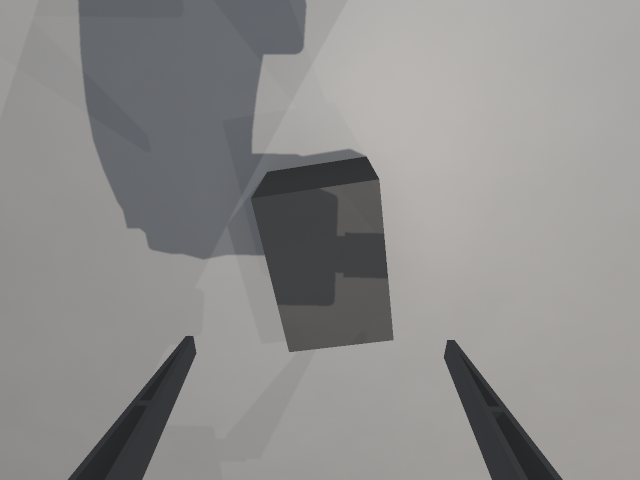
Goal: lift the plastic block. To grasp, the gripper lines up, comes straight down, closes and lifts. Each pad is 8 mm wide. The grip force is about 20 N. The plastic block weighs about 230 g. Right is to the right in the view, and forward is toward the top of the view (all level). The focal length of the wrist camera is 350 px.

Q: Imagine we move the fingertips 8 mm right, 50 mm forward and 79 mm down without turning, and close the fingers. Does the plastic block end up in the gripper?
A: No.

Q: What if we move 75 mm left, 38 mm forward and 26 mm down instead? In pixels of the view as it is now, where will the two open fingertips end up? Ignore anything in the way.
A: (8, 219) and (242, 222)

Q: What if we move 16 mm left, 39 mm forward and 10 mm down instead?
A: (139, 234) and (404, 238)

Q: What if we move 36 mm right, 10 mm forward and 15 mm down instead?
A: (297, 297) and (531, 301)

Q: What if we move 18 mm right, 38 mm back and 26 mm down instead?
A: (262, 371) and (453, 374)

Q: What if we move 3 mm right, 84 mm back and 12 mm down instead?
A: (234, 460) and (417, 463)

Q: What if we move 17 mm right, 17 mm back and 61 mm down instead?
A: (268, 291) and (436, 294)
